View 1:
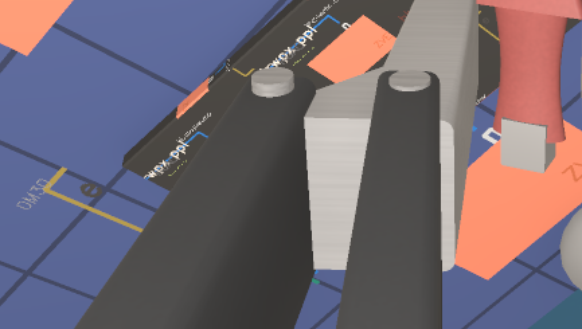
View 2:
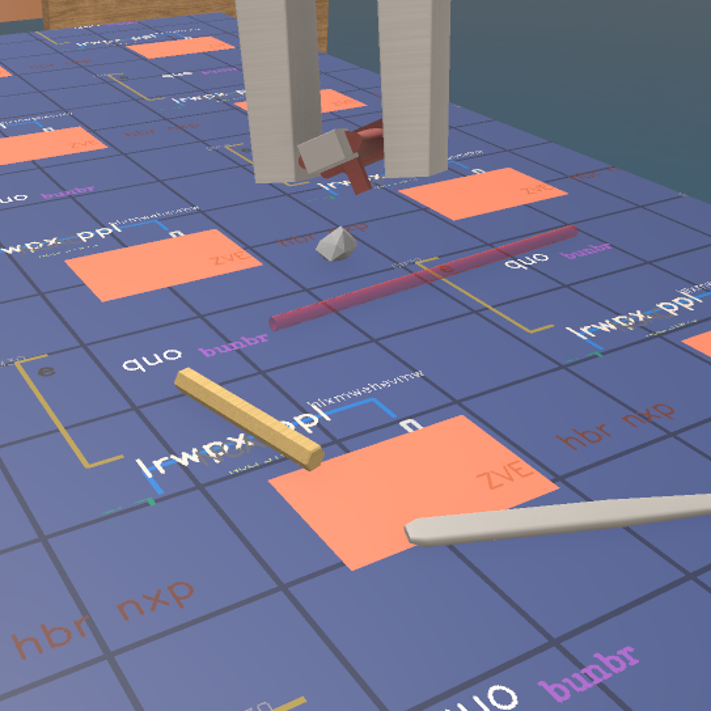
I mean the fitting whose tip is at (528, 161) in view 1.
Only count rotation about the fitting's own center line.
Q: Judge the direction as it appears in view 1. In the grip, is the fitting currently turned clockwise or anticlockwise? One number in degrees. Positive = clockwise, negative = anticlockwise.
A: +20

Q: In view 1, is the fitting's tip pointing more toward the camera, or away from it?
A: Away
